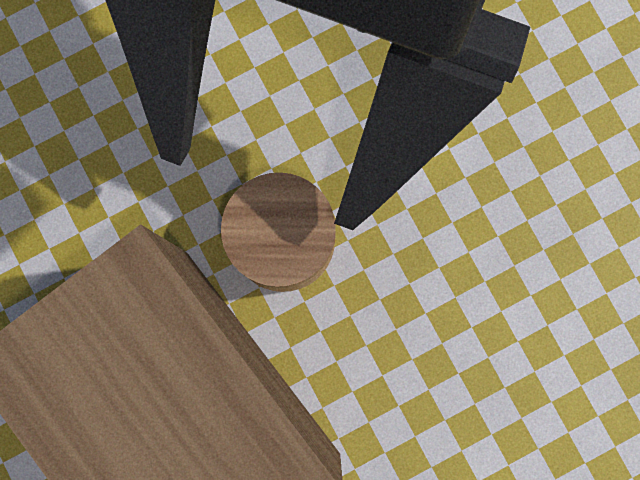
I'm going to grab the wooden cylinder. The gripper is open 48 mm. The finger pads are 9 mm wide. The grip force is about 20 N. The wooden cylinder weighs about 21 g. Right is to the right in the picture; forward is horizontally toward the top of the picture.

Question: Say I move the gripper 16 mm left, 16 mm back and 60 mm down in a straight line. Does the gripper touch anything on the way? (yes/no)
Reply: yes
